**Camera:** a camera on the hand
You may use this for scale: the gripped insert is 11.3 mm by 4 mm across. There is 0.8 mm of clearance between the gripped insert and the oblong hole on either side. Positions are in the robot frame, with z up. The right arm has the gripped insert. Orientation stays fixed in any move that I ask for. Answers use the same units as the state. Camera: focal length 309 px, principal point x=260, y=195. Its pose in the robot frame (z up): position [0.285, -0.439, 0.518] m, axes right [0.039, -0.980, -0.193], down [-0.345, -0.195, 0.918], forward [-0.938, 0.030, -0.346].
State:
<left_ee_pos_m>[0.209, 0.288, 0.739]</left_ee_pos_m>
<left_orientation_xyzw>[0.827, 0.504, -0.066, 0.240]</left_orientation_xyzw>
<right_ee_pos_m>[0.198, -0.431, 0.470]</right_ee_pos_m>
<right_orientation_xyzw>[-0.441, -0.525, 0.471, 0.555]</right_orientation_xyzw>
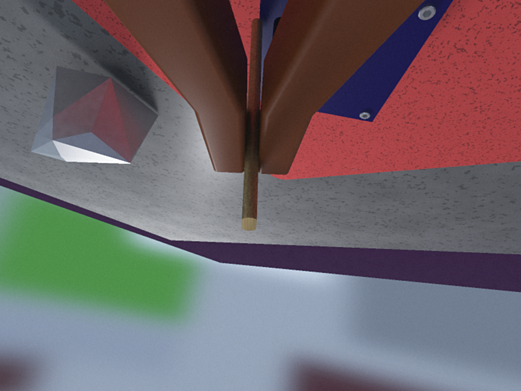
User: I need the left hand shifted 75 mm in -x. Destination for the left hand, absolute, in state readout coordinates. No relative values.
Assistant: [0.134, 0.288, 0.739]
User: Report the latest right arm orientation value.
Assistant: [-0.441, -0.525, 0.471, 0.555]
